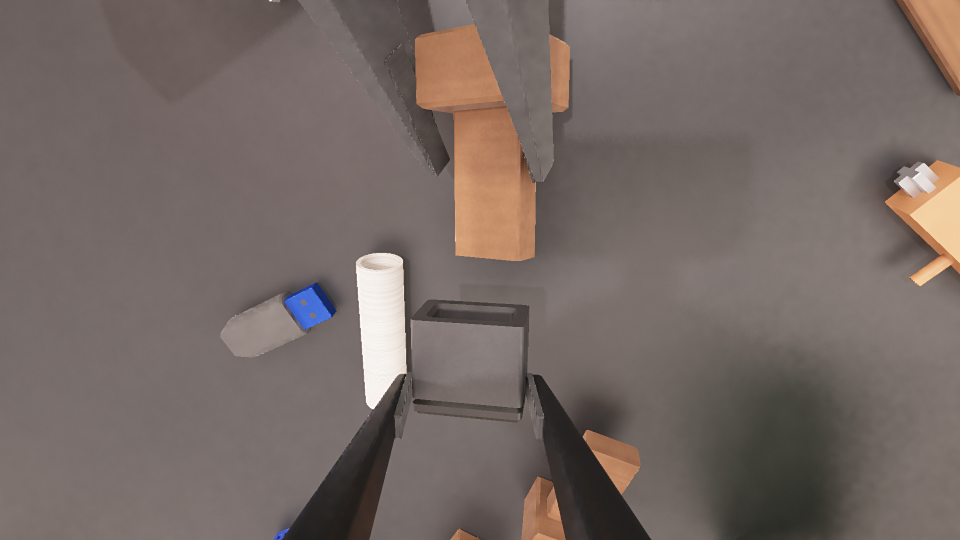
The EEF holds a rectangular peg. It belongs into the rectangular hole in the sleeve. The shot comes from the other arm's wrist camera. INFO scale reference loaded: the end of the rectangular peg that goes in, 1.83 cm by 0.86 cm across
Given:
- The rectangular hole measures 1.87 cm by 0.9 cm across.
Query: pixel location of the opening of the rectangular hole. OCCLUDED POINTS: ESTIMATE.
(472, 312)
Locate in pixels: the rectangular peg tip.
(494, 255)
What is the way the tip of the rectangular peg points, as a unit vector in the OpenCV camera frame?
[0.00, 0.98, 0.18]
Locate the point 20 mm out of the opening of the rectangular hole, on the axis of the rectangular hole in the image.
(473, 229)
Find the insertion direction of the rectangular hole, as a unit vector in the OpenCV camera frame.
[-0.01, 0.97, 0.23]
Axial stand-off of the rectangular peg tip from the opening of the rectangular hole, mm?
12.5 mm
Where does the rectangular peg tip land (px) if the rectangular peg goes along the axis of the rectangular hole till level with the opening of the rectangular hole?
(493, 304)
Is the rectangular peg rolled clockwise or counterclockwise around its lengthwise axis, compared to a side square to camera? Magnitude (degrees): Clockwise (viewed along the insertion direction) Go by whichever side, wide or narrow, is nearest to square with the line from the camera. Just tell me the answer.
clockwise, 32°
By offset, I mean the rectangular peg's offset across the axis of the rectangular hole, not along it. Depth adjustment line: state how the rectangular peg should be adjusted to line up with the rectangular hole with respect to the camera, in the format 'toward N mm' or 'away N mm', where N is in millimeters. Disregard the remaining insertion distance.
toward 6.1 mm
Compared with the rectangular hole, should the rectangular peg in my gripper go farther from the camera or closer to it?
It should go closer to the camera.
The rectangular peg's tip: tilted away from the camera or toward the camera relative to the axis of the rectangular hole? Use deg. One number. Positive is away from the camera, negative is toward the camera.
-3
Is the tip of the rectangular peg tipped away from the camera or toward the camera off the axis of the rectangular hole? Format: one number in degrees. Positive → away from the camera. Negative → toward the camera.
-3
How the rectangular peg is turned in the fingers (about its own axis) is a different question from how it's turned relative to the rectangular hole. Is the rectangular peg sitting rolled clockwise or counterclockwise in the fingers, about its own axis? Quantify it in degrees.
clockwise, 2°
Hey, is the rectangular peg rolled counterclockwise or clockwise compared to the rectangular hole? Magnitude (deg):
clockwise, 24°
